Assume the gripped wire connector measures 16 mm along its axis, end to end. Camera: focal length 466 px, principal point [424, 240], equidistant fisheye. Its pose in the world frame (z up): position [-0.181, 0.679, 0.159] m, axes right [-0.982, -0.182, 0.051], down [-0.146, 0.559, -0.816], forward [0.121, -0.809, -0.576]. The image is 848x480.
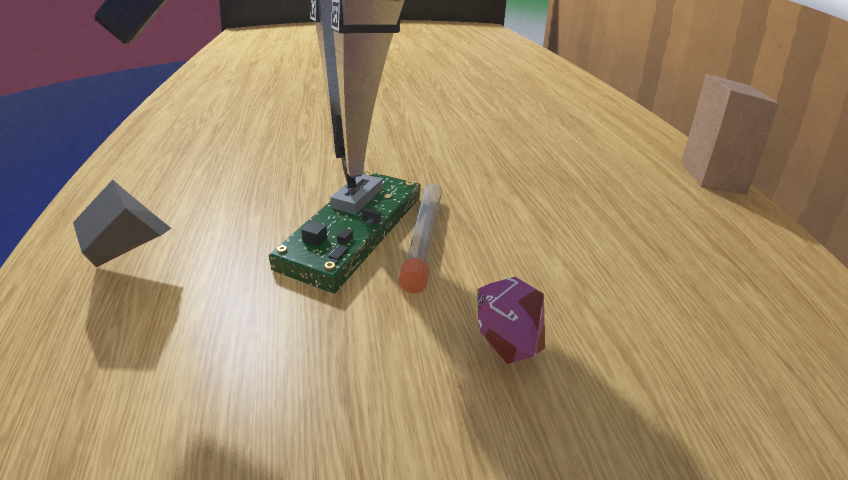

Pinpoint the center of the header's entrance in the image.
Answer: [357, 187]
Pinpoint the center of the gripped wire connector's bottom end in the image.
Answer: [349, 177]
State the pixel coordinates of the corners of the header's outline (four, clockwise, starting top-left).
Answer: [343, 194], [362, 178], [370, 180], [351, 196]
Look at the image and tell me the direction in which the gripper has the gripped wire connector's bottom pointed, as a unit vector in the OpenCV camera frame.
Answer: [0.00, 0.74, 0.68]
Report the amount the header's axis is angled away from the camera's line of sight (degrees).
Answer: 61.2
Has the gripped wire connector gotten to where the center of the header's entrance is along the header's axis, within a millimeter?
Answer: No
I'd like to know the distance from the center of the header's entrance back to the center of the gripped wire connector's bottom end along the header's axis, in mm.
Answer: 5.6
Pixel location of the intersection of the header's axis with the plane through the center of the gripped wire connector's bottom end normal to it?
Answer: [357, 179]
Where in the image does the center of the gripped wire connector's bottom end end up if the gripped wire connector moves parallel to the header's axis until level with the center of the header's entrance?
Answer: [349, 185]
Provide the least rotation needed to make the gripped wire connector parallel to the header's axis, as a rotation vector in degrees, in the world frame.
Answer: [8, -2, 0]
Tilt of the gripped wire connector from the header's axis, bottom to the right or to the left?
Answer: Right
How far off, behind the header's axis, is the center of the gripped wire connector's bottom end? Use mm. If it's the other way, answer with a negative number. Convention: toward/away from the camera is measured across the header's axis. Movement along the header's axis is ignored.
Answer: 2.8
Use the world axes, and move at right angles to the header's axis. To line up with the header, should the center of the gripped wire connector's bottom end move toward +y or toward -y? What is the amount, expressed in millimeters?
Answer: 1.1 mm +y
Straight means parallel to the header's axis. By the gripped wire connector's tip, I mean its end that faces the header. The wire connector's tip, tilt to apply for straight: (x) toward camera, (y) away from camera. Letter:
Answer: x
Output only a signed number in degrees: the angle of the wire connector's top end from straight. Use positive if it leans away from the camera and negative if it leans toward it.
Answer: -6.8
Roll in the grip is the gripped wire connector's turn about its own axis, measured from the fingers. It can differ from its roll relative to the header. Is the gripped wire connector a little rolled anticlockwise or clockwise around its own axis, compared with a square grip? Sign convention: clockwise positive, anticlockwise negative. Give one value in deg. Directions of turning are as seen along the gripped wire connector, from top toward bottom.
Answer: 7.8
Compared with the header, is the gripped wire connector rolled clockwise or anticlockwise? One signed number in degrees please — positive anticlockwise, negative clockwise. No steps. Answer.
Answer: 39.5
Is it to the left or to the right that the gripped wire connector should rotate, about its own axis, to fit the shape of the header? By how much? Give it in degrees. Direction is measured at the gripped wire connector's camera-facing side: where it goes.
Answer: 39.5° left
